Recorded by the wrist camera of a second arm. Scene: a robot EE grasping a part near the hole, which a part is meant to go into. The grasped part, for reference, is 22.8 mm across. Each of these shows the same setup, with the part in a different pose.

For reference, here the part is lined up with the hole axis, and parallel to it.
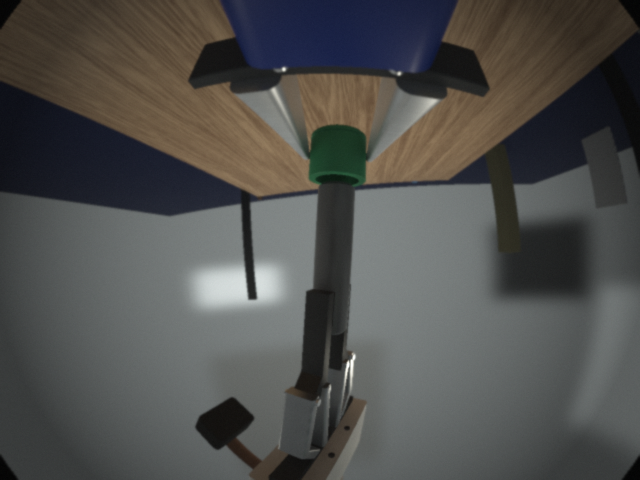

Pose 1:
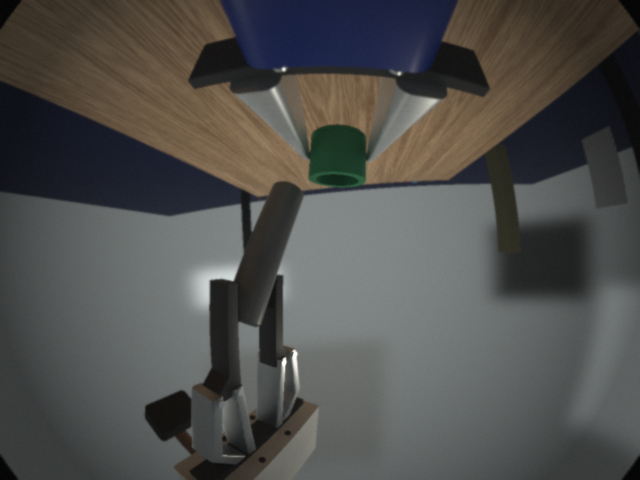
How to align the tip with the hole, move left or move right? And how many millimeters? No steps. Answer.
Right, 30.7 mm
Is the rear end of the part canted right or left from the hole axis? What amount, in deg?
Left, 13 degrees
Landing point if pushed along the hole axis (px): (289, 183)
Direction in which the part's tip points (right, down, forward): [0.25, -0.88, 0.39]

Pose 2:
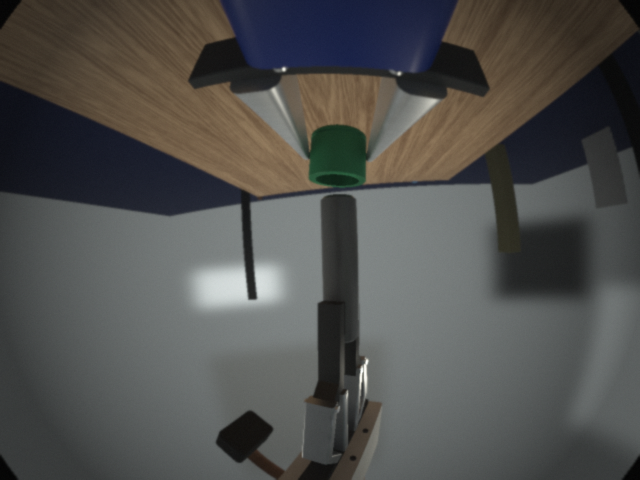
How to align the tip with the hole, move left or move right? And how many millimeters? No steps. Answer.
Left, 1.3 mm
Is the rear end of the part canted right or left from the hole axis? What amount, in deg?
Right, 5 degrees
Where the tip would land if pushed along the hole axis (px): (338, 182)
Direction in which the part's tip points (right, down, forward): [-0.02, -1.00, 0.03]

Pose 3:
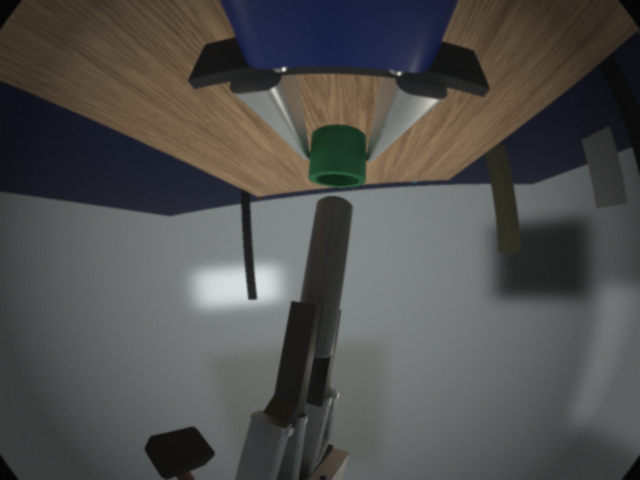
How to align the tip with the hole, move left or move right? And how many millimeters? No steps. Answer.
Right, 0.4 mm
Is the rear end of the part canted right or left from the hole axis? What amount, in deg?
Left, 5 degrees
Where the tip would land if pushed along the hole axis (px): (336, 181)
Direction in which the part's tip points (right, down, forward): [0.16, -0.95, 0.28]
